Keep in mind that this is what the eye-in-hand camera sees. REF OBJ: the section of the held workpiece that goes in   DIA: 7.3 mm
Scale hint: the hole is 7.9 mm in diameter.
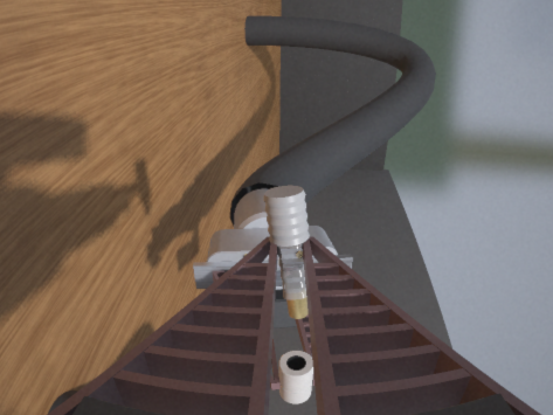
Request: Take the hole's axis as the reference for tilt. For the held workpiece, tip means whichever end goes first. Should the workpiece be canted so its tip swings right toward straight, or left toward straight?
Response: Left

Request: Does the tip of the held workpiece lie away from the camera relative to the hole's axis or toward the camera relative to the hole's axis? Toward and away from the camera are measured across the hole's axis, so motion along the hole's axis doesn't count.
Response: Away

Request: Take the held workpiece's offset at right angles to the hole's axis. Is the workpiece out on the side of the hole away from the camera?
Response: Yes

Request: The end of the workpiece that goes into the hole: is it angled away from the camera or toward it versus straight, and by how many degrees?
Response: Toward the camera, 7°

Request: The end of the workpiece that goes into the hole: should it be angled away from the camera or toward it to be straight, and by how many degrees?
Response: Away from the camera, 7°

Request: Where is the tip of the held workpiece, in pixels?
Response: [298, 313]

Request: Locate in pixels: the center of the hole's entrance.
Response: [296, 362]

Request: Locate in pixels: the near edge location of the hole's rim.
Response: [296, 370]

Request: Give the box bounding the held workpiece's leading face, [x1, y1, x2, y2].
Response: [288, 307, 308, 319]

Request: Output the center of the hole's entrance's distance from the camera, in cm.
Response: 14.0 cm

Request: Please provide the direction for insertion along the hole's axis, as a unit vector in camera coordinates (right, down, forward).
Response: [0.00, 0.94, 0.34]

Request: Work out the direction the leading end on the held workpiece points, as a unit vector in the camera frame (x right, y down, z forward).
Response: [0.11, 0.97, 0.21]

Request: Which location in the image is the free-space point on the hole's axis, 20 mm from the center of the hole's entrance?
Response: [297, 332]

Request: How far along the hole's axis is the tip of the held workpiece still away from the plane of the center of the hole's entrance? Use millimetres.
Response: 25.3 mm

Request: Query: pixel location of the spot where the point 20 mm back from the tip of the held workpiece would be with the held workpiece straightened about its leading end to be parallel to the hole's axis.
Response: [299, 271]

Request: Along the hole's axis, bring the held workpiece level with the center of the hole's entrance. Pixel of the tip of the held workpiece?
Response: [297, 353]
